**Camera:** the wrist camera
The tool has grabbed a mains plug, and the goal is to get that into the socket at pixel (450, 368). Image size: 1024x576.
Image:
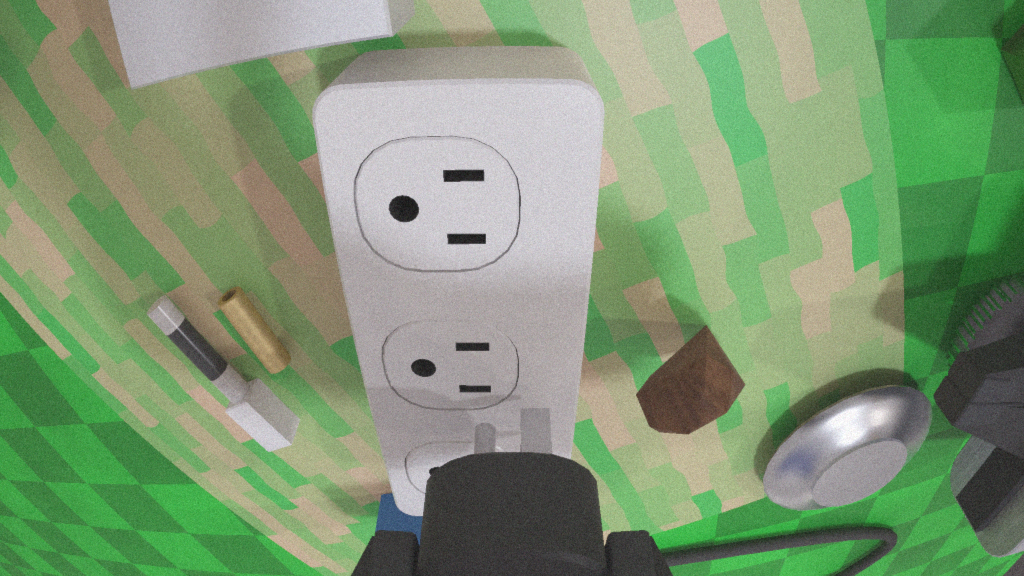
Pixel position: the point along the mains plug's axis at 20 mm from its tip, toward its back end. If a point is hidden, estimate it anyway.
(511, 501)

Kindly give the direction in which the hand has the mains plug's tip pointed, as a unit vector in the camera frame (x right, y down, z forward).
[0.00, -0.59, 0.81]

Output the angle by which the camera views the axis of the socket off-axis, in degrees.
44 degrees

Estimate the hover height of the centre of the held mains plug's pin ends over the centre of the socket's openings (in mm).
5 mm

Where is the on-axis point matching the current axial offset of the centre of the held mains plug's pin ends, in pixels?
(448, 385)

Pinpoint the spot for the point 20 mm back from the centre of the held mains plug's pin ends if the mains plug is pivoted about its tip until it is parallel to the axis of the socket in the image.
(511, 501)

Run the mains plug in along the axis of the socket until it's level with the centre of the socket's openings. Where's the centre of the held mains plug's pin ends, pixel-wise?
(511, 411)

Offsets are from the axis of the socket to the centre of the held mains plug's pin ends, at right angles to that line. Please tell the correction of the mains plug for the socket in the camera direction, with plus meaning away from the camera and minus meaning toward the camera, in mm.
-13 mm

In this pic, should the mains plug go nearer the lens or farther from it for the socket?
Nearer

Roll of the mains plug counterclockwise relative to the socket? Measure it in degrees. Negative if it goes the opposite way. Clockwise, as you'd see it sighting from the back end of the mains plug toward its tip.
0

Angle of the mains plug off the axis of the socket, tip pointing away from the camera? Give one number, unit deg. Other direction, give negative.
0
